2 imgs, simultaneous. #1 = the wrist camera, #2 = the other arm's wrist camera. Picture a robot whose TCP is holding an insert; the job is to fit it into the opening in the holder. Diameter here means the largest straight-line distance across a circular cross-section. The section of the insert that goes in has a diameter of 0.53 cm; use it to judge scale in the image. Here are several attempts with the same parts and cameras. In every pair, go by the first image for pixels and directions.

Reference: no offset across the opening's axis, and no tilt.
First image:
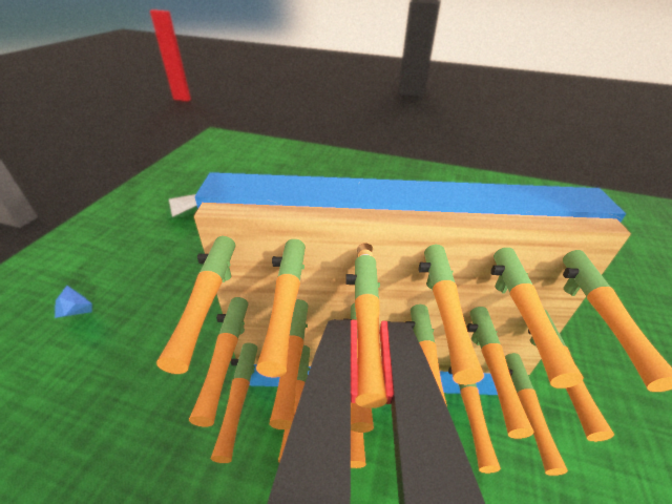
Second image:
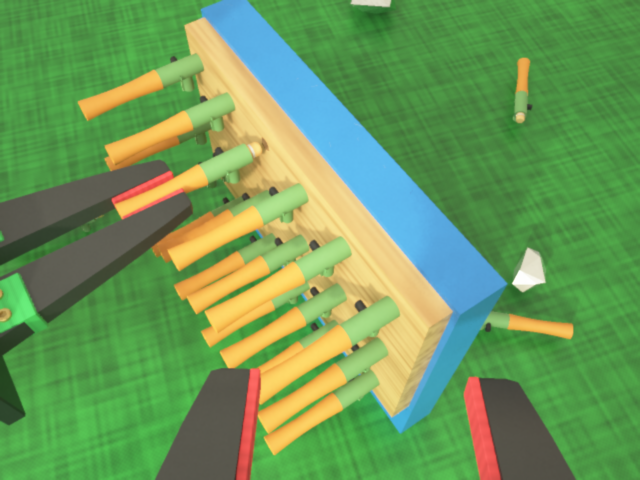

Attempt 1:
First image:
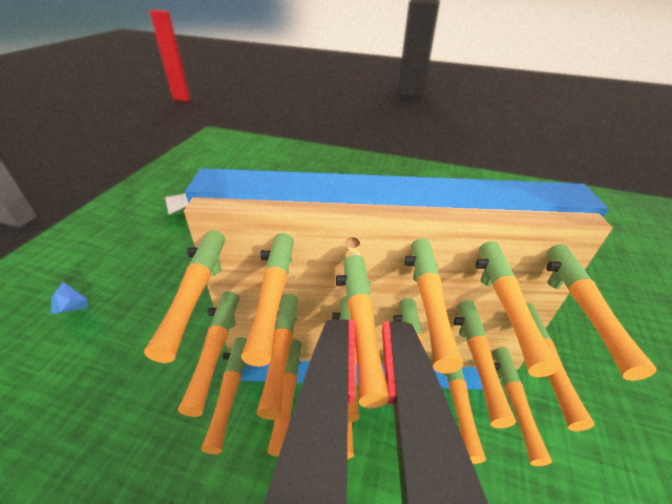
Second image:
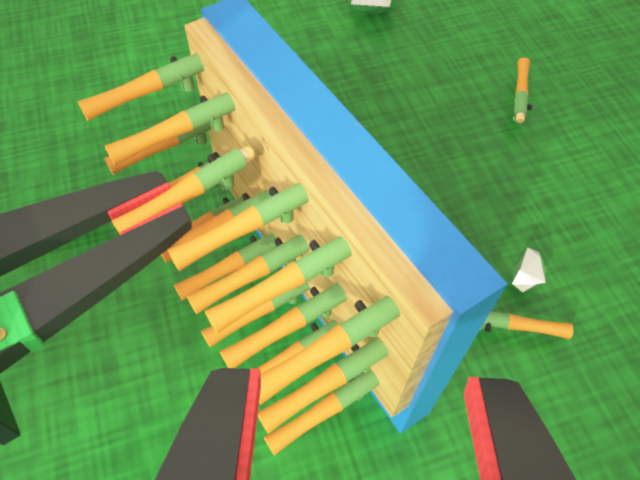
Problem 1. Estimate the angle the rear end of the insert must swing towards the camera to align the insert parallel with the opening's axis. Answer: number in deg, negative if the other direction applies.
0

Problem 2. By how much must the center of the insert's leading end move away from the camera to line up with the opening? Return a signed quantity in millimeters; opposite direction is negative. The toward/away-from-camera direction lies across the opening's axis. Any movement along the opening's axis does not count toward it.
0.0
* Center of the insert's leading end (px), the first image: (352, 253)
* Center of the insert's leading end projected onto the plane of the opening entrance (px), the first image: (352, 243)

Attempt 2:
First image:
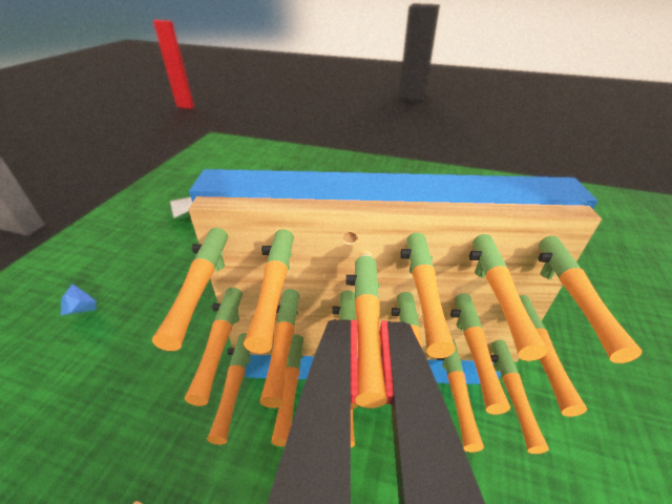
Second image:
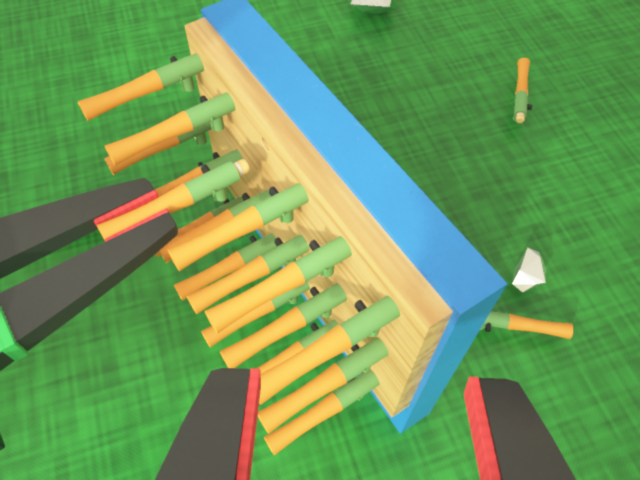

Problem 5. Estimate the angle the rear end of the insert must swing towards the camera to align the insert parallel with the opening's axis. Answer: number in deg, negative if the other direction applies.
0

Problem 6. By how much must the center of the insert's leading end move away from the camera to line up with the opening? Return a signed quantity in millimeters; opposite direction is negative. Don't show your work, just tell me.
0.9
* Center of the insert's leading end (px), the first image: (365, 254)
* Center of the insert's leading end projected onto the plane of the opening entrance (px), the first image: (364, 236)

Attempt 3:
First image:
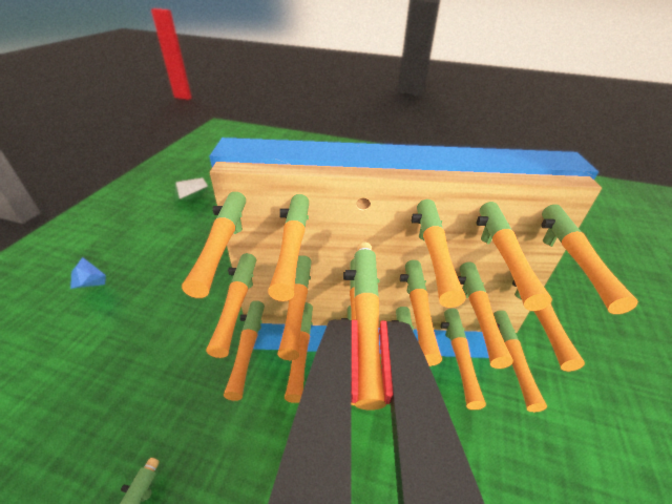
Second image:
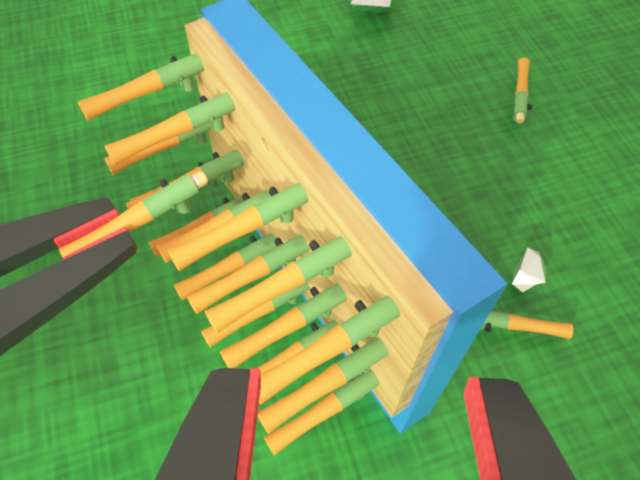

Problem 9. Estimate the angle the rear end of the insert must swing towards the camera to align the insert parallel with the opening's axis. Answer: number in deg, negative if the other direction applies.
7

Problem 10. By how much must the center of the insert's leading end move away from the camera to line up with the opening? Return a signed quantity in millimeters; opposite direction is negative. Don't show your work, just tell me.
-1.3
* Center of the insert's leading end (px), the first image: (364, 246)
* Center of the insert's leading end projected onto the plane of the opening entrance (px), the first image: (363, 206)
